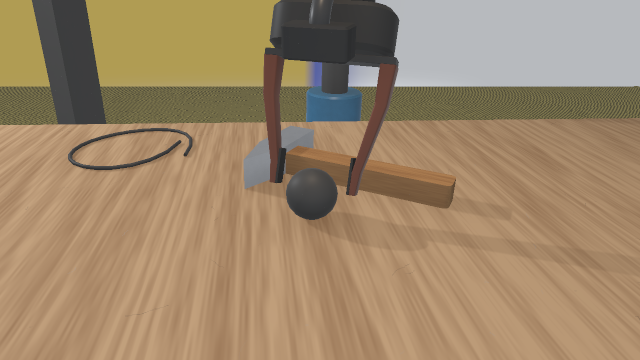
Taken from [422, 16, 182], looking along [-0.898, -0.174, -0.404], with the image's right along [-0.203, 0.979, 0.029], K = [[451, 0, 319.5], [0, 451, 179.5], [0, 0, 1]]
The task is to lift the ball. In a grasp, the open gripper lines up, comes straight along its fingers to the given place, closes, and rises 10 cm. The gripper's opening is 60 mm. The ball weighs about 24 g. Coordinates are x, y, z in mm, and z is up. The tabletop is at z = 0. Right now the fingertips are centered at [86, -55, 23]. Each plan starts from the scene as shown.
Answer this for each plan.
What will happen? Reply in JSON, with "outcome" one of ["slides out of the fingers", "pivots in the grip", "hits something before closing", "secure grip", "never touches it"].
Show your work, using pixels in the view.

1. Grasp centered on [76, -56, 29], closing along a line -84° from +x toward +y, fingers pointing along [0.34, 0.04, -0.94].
Open fingertips: [279, 174] and [349, 179]
Their height above the table: 29 mm
Way in: clear.
The fingers overlap it by 7 mm from their tips.
They meet a corner or a slope.
That's too steep for friction to hold.
Answer: {"outcome": "slides out of the fingers"}

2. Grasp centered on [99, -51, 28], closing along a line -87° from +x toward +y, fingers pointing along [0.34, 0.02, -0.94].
Open fingertips: [278, 186] and [351, 193]
Their height above the table: 28 mm
Way in: clear.
The fingers overlap it by 17 mm from their tips.
Width at the pads: 40 mm
Once gripped, the pads press on it about 10° from head-on.
Weight: about 24 g
Center of mass: [311, 193]
The pads can hold that.
Answer: {"outcome": "secure grip"}

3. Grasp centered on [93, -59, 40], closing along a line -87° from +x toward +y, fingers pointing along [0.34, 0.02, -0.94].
Open fingertips: [270, 168] and [343, 174]
Their height above the table: 40 mm
Way in: clear.
The fingers overlap it by 3 mm from their tips.
They meet a corner or a slope.
That's too steep for friction to hold.
Answer: {"outcome": "slides out of the fingers"}
